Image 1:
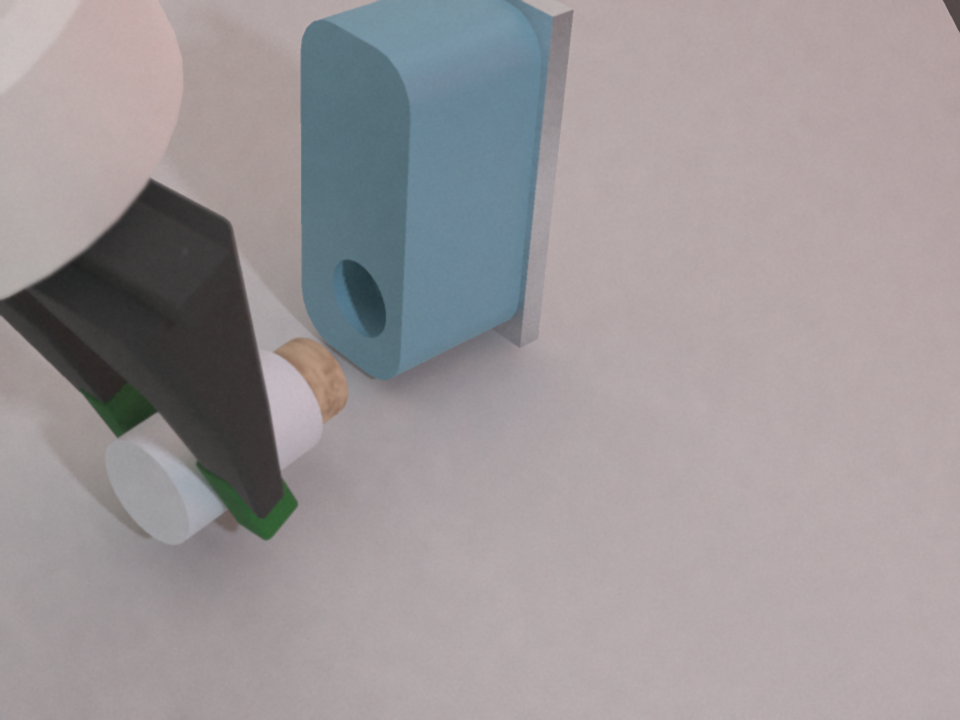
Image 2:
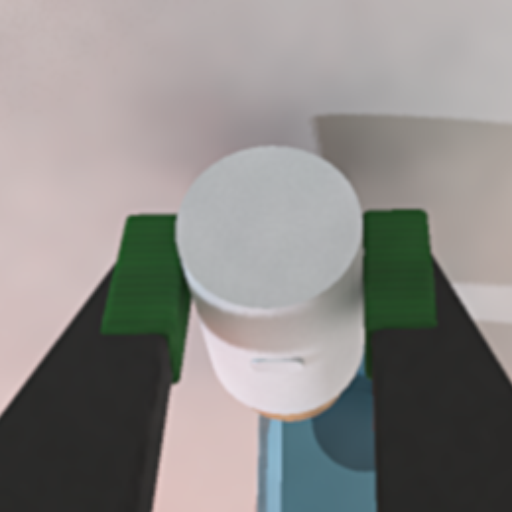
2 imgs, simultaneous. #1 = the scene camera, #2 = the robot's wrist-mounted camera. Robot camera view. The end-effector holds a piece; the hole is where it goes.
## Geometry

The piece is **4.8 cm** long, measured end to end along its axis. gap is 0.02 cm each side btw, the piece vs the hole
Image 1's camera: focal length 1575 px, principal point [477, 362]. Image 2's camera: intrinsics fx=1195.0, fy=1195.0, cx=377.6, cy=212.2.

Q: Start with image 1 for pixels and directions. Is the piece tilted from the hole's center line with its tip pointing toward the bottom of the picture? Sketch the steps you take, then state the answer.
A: Tip at [317, 374]
30 mm back along its center line: [214, 446]
If it were straight, that would be at [199, 430]
The difference has a component of 19.9 px toward the bottom of the picture
At about 4.99 px/mm, that's 19.9 / 4.99 = 4.0 mm
Its tail end leans asin(4.0 / 30) = 8° that way, so its tip points toward the top of the picture
Answer: no
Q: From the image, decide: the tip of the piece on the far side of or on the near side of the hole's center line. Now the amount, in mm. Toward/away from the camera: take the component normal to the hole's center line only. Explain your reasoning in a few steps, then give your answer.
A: Image 1: tip at [317, 374], hole at [359, 299]
Image 2: tip at [291, 368], hole at [363, 420]
Let g be the gap along the axis, d the offset away from image 1's camera, and s the offset downward in image 1
s ≈ 11.1 mm
In image 1 it looks 14.6 mm out along the axis: 0.85 g + 0.53 d - 0.01 s = 14.6
In image 2 it looks 2.4 mm out along the axis: 0.33 g + 0.88 d + 0.34 s = 2.4
Solving: g = 23.9 mm, d = -10.5 mm
Answer: near side, 10.5 mm
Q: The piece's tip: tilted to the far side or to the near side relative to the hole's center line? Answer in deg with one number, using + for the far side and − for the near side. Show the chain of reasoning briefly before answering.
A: Tip at [317, 374]
30 mm back along its center line: [214, 446]
If it were straight, that would be at [199, 430]
The difference has a component of 5.0 px to the near side
At about 2.11 px/mm, that's 5.0 / 2.11 = 2.4 mm
Its tail end leans asin(2.4 / 30) = 5° that way, so its tip points to the far side
Answer: 5
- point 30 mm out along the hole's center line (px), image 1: [250, 348]
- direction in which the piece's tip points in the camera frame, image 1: [0.63, -0.47, 0.62]
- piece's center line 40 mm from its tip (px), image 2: [273, 253]
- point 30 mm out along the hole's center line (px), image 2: [390, 362]
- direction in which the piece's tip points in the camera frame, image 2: [0.00, 0.50, 0.87]
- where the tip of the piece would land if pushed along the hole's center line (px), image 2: [279, 413]
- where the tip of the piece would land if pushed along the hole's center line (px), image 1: [402, 333]
